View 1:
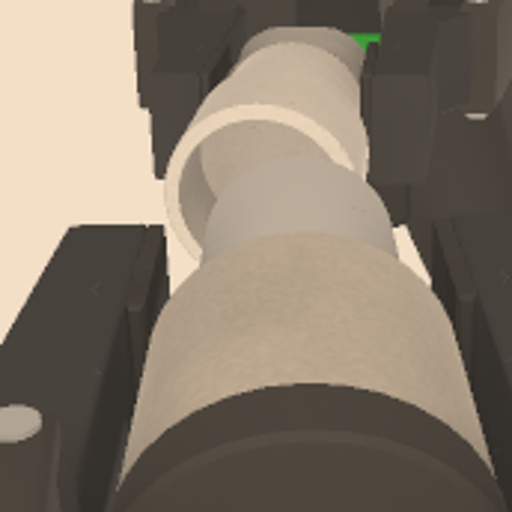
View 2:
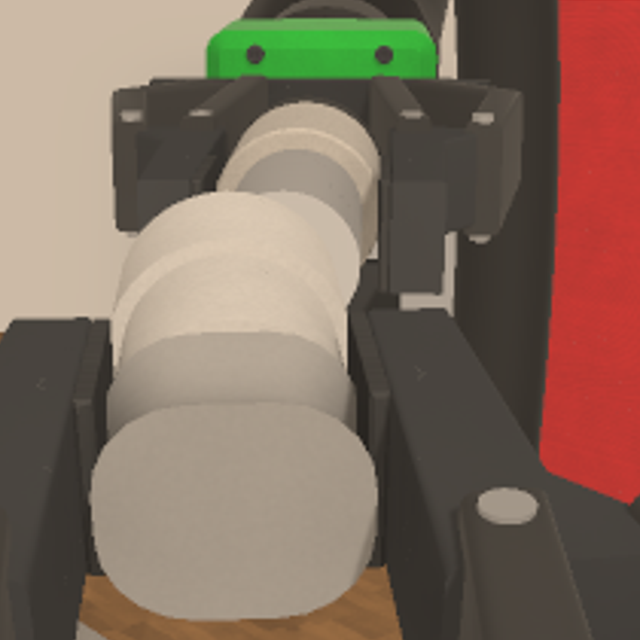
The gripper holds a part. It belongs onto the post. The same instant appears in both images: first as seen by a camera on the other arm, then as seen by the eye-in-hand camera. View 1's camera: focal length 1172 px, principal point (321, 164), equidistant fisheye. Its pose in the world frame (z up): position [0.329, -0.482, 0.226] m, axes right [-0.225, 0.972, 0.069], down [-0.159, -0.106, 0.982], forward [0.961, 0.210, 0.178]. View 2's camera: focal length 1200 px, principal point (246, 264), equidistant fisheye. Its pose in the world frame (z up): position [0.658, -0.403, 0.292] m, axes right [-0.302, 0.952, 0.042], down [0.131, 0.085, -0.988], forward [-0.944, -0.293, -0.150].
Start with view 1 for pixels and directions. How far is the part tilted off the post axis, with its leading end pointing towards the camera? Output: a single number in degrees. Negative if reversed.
-3

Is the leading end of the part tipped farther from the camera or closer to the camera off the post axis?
Farther

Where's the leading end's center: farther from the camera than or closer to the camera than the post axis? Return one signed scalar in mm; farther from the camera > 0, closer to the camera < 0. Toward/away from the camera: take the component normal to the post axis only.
4.2

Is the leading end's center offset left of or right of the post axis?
Left

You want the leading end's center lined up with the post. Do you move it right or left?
Right

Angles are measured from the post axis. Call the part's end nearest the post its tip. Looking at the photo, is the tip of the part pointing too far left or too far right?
It's pointing too far left.

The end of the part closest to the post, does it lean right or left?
It leans left.
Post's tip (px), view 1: (299, 246)
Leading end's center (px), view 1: (261, 199)
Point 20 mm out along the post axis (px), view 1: (297, 192)
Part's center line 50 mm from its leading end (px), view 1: (298, 98)
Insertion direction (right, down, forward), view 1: [0.03, 0.32, -0.95]
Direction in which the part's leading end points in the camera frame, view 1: [-0.10, 0.36, -0.93]
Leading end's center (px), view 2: (228, 296)
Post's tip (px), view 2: (284, 265)
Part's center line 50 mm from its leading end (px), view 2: (233, 472)
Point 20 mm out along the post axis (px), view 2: (274, 305)
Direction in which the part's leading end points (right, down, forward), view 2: [-0.02, -0.33, 0.94]
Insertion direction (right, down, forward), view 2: [0.10, -0.29, 0.95]
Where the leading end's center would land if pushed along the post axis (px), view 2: (249, 241)
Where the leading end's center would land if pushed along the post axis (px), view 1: (256, 275)

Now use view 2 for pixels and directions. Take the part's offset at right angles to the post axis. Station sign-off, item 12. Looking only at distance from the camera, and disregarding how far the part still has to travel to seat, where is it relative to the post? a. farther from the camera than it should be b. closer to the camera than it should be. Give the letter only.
b

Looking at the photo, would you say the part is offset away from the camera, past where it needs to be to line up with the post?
No

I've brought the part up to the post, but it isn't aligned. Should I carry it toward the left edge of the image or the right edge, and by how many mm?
The right edge, 6.5 mm

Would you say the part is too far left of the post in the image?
Yes
